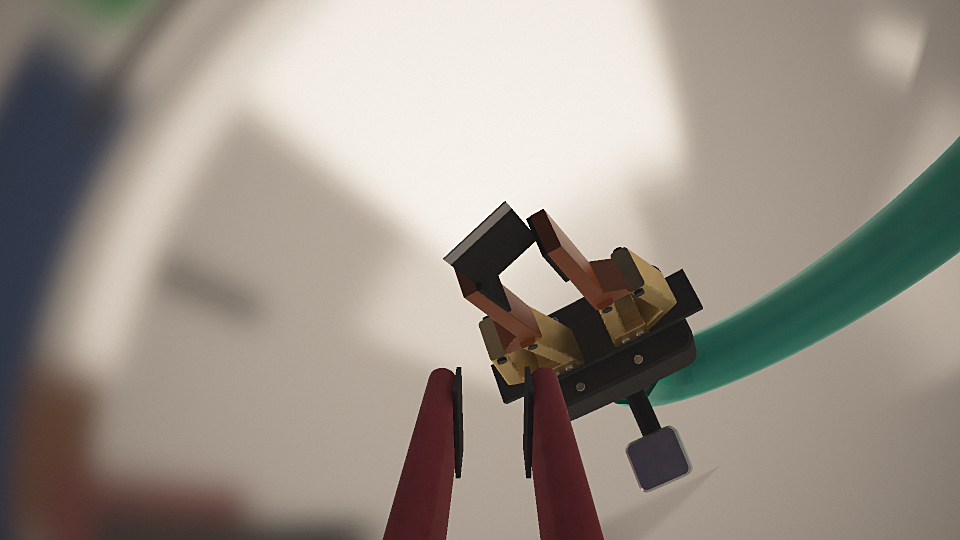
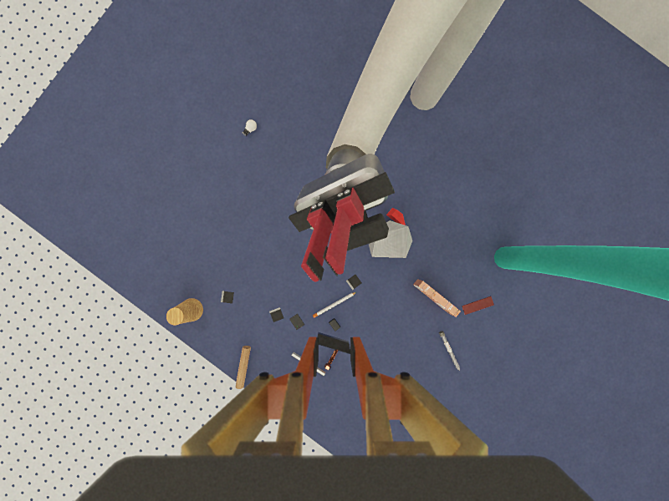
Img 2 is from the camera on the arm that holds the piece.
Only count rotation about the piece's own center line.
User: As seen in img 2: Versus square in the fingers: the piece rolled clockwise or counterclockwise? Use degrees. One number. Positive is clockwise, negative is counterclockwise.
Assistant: +17
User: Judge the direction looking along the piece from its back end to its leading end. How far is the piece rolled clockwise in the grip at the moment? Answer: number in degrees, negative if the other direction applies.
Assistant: +17
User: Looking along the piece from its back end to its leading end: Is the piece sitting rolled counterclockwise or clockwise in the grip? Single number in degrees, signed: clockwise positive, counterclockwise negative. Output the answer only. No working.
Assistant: +17
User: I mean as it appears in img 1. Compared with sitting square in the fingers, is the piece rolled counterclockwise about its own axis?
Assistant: Yes
